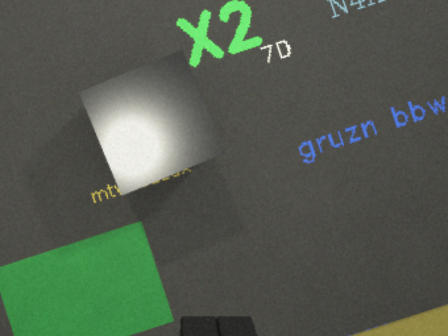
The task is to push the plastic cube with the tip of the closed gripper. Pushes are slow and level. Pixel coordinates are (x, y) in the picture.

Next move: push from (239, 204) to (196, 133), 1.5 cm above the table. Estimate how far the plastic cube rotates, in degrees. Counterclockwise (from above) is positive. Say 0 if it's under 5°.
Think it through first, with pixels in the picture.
In the picture, it goes mostly up.
The center of mass is at (149, 125).
The push's line passes right of the center of mass.
Pushing up, right of the center of mass, turns it counterclockwise.
Answer: 27
